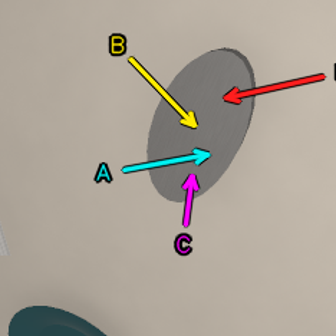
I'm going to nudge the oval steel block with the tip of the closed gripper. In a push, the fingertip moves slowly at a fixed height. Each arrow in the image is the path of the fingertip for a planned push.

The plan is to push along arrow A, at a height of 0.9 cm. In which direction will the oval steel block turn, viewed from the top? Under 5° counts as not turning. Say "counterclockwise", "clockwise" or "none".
counterclockwise

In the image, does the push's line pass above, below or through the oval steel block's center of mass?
Below it

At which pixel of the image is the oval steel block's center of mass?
(199, 127)

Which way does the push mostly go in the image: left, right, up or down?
right

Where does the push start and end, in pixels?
From (124, 169) to (207, 154)
